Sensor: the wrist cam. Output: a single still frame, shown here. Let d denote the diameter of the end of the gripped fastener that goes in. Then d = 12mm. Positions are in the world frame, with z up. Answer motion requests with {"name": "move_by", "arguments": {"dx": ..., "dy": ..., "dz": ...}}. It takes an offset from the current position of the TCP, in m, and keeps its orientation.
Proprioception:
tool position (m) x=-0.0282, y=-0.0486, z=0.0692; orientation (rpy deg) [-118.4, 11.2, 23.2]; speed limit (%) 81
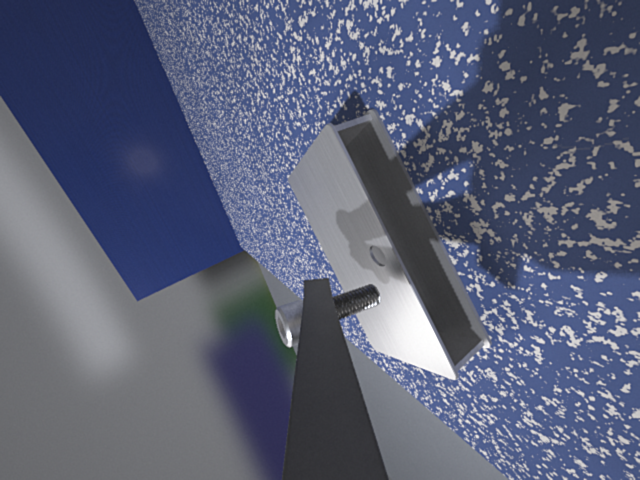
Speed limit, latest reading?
81%
